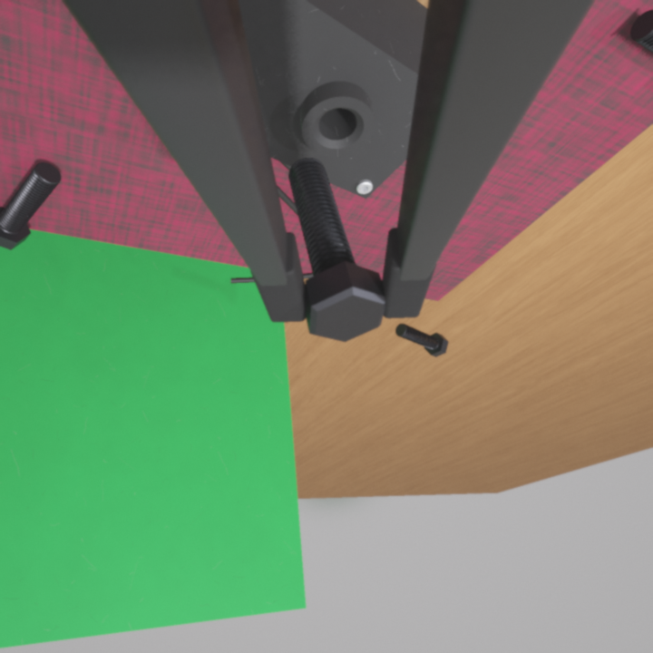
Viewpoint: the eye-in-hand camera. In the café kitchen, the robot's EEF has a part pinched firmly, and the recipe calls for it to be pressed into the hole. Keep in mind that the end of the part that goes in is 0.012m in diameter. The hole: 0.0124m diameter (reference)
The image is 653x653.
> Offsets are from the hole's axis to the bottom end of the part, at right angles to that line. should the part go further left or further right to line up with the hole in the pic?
further right

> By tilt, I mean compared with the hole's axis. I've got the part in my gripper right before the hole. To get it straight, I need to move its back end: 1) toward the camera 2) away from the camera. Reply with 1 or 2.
2

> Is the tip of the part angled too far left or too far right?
Too far left

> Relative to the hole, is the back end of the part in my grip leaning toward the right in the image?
Yes

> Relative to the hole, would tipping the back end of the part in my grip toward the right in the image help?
No

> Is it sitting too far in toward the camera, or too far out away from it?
Too far out away from it

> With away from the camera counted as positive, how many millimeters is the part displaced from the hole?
3.8 mm

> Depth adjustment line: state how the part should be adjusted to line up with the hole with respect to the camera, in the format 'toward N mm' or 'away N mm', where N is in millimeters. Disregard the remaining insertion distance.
toward 3.8 mm
